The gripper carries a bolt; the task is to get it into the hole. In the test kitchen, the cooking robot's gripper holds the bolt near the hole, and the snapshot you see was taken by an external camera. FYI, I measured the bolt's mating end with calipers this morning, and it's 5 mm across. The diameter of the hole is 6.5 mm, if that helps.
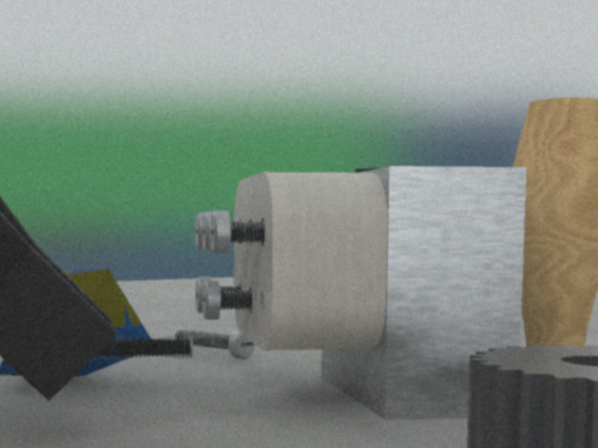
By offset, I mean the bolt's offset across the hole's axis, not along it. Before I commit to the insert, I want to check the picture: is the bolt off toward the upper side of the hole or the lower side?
It's off toward the lower side in the picture.

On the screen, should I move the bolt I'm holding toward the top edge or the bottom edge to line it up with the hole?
top

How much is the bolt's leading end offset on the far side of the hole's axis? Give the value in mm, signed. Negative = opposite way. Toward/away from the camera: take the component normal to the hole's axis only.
-13.7

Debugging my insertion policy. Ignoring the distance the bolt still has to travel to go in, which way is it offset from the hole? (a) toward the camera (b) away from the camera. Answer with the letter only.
a
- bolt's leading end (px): (192, 347)
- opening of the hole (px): (262, 305)
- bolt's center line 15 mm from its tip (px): (119, 347)
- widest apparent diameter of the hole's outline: 29 px
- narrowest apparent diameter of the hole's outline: 5 px
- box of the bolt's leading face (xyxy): [191, 335, 192, 358]
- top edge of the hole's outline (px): (262, 291)
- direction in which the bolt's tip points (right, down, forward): [1.00, 0.00, 0.06]
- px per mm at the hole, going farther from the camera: 0.8
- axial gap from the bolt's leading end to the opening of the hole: 17.2 mm
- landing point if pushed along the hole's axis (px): (274, 345)
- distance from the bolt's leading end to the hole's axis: 16.2 mm
